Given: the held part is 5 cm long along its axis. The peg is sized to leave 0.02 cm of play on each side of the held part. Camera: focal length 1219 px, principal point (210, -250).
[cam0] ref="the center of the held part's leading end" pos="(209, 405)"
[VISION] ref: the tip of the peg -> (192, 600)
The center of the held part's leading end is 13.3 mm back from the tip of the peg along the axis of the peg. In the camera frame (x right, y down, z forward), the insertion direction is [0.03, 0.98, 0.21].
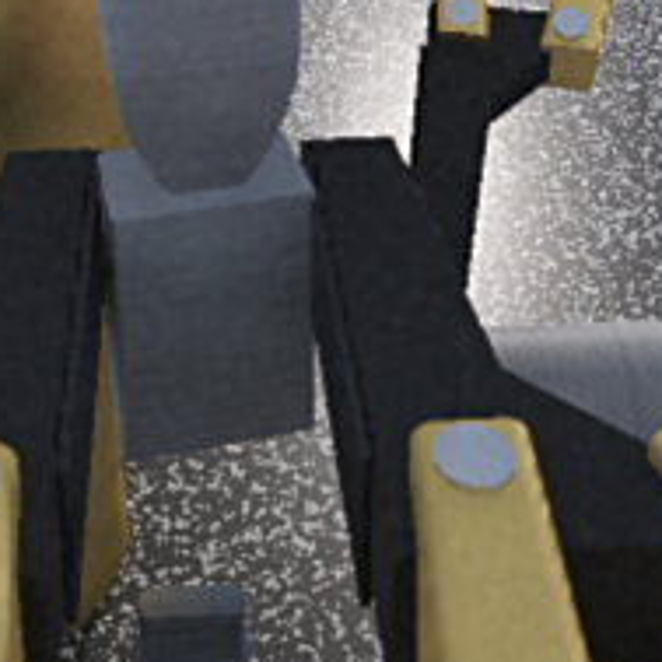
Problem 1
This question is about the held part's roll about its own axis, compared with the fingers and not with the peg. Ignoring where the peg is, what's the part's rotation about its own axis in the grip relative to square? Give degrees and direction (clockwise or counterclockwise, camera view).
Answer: 10° counterclockwise
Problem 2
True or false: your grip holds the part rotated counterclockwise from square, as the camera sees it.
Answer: True
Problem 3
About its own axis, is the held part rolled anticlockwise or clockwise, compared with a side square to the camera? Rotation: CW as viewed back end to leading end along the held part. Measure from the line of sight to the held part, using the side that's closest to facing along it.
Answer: anticlockwise
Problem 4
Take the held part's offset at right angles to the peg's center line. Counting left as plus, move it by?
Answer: 2.1 mm
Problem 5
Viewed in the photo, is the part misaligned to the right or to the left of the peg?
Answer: Right
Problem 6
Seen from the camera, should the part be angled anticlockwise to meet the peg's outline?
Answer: No
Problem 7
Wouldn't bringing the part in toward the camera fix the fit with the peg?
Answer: Yes
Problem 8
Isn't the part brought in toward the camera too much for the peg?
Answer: No
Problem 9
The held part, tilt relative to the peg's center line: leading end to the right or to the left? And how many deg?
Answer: 0 degrees
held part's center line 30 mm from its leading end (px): (199, 86)
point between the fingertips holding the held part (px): (202, 199)
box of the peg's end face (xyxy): [138, 583, 246, 618]
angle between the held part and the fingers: 90 degrees
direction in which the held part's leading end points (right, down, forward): [0.03, 0.98, 0.21]
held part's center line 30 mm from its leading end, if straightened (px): (199, 86)
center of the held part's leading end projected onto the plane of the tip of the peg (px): (213, 533)
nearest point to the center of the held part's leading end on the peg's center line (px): (186, 465)
